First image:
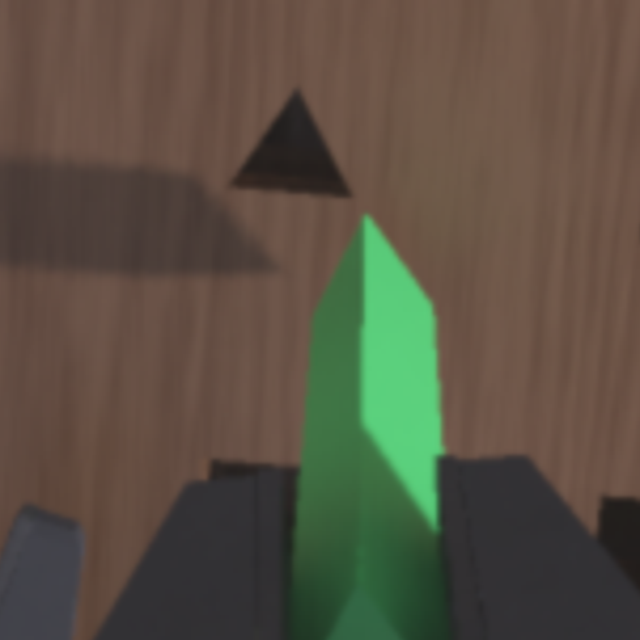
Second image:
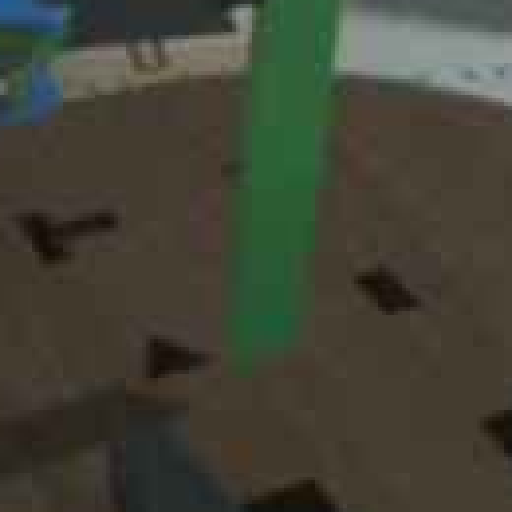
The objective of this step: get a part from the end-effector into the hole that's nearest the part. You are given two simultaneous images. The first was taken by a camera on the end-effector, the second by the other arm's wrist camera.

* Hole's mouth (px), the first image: (292, 157)
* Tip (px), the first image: (370, 278)
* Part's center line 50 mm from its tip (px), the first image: (367, 508)
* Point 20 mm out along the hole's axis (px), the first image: (273, 203)
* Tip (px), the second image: (249, 339)
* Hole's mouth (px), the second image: (168, 358)
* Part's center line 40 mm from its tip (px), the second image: (278, 85)
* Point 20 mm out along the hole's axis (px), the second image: (163, 241)
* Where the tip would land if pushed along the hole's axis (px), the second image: (248, 379)
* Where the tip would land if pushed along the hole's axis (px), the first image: (374, 259)
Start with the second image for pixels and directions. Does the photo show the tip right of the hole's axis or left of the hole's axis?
Right
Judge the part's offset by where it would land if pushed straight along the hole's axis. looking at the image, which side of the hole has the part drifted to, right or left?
right
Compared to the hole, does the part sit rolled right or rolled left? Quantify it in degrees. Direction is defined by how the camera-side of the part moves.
Right, 8 degrees
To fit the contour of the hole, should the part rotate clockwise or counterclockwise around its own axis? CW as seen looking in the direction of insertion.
Clockwise
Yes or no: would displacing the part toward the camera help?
No
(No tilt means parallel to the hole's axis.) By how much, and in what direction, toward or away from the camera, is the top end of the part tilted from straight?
3° toward the camera
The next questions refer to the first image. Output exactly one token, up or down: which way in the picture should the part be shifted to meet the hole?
up
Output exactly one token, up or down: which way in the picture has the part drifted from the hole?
down
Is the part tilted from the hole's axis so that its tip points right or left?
Left
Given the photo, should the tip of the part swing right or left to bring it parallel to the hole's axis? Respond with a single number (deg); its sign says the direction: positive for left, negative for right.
-2
